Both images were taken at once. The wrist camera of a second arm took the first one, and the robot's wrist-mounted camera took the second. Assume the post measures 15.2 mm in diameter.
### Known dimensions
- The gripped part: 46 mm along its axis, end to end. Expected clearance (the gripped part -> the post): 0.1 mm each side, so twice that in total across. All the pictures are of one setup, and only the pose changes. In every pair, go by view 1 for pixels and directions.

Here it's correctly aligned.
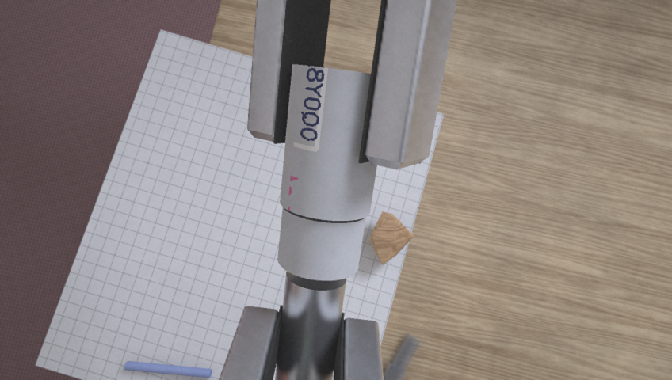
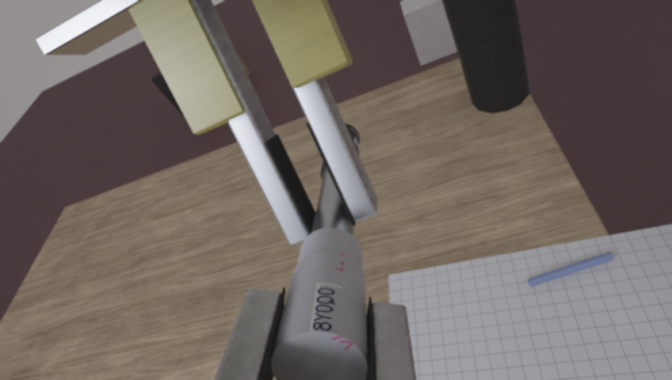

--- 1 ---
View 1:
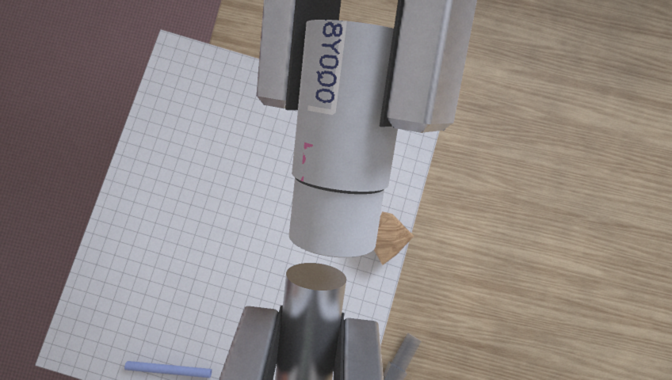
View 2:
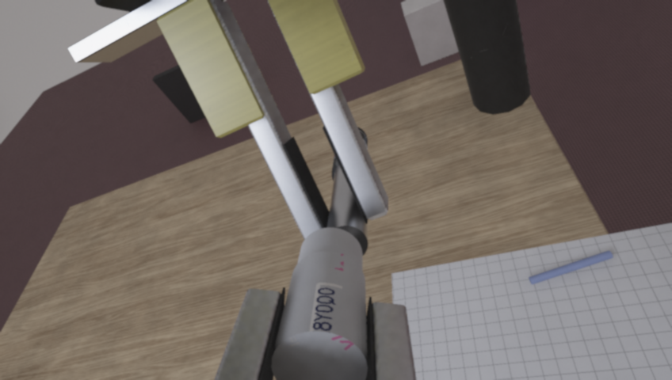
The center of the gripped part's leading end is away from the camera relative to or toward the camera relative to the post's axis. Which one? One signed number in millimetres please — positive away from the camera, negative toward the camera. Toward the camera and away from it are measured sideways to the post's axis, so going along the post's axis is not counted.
-5
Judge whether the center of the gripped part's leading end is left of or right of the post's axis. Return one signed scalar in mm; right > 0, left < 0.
3
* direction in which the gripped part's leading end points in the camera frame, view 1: [-0.12, 0.96, 0.24]

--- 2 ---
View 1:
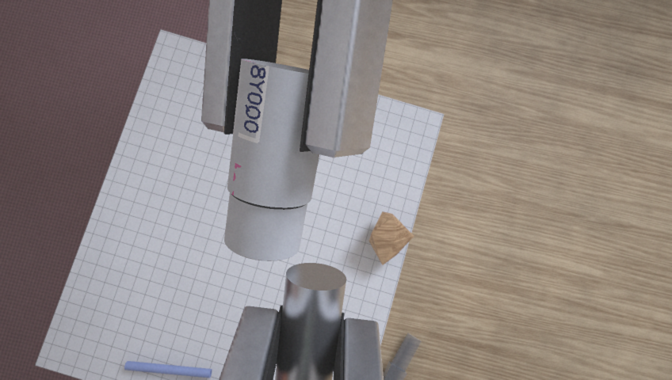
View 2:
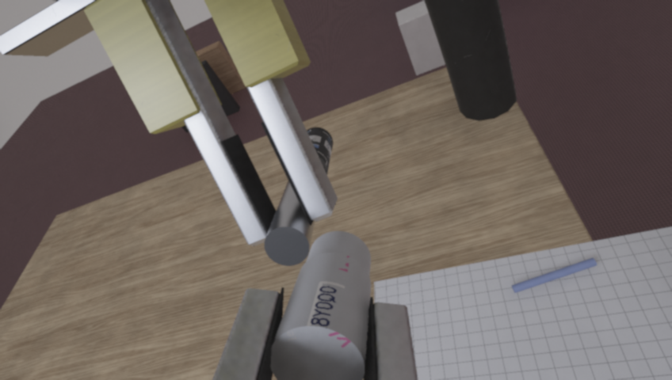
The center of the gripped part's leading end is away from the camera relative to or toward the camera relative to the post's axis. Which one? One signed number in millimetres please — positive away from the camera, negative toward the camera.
10
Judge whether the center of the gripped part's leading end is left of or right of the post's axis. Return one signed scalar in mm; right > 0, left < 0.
-15
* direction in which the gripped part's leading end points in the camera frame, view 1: [-0.18, 0.94, 0.29]

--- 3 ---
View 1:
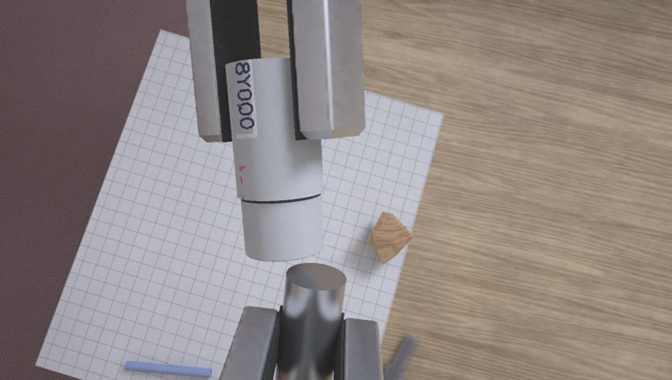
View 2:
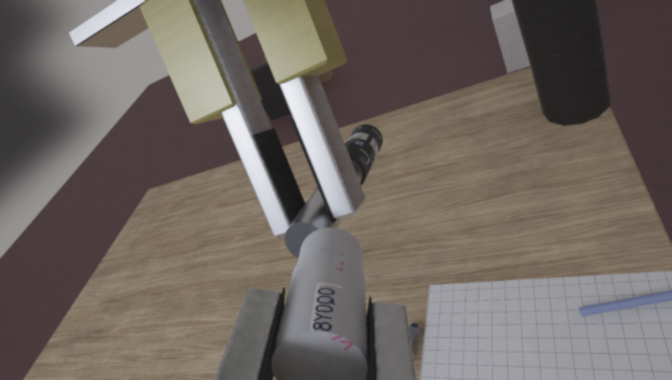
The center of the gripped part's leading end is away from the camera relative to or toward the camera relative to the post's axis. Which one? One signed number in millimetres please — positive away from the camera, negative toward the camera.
5
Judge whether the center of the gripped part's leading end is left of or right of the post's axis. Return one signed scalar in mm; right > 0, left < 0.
-9
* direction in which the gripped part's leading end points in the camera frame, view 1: [0.05, 0.99, 0.15]

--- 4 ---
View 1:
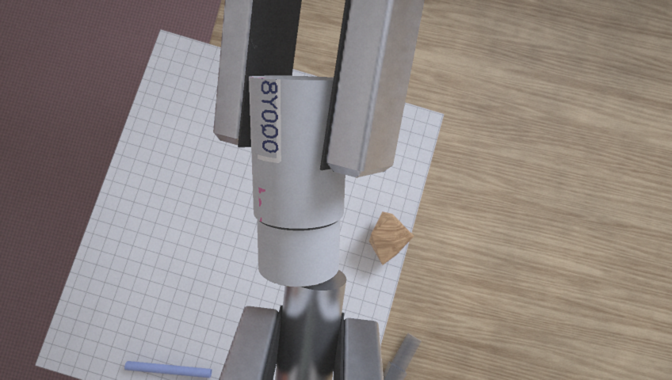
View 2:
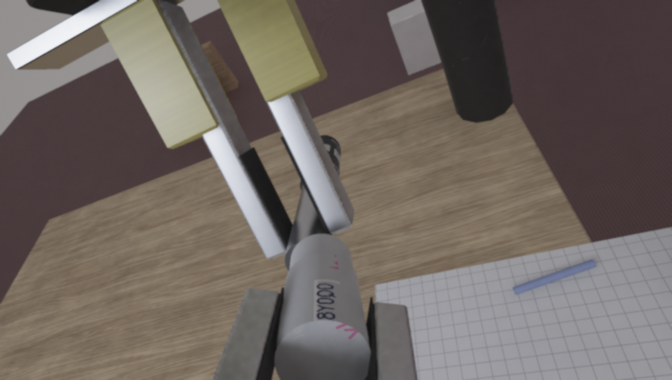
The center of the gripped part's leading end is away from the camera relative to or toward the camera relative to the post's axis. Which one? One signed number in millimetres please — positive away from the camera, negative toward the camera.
1
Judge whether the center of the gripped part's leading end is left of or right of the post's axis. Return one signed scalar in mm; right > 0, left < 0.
-5
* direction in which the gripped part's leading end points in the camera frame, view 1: [-0.03, 0.96, 0.28]
